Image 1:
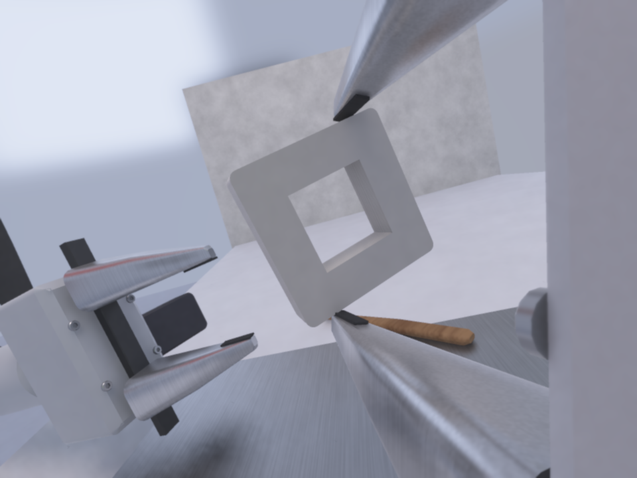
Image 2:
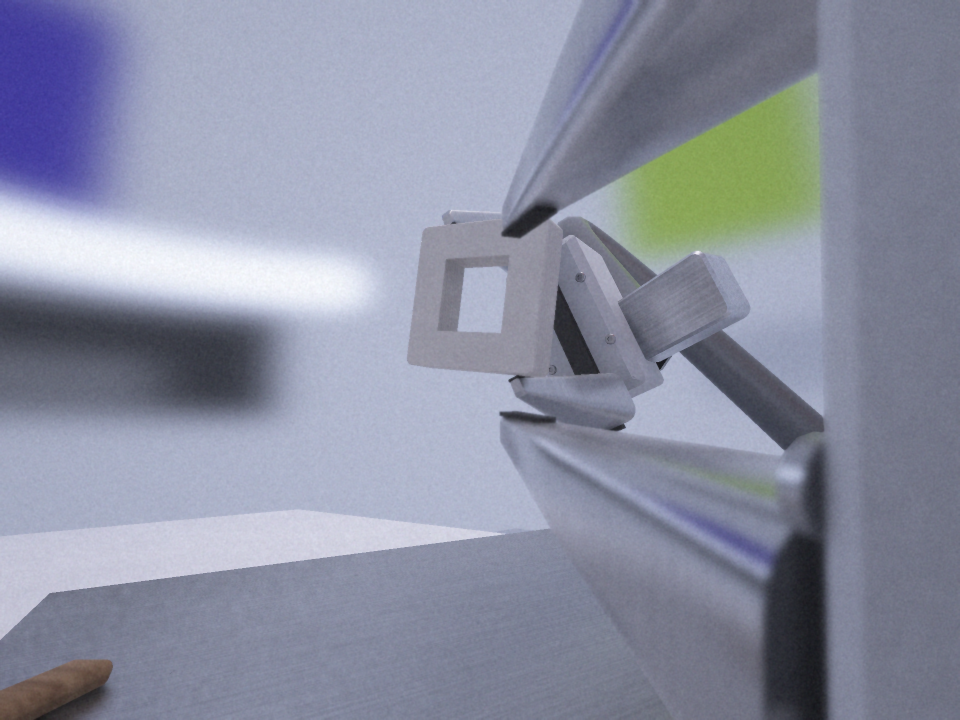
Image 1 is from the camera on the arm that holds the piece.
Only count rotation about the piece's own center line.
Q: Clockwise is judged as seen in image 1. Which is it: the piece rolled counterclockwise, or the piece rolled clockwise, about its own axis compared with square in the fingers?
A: Counterclockwise
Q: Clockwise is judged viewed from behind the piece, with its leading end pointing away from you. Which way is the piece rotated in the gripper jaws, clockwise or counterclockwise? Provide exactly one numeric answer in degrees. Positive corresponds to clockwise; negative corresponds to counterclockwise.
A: -30
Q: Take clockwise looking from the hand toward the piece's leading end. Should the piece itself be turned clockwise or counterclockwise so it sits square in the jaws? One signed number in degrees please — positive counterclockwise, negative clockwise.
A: -30
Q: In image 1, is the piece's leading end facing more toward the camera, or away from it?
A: Away
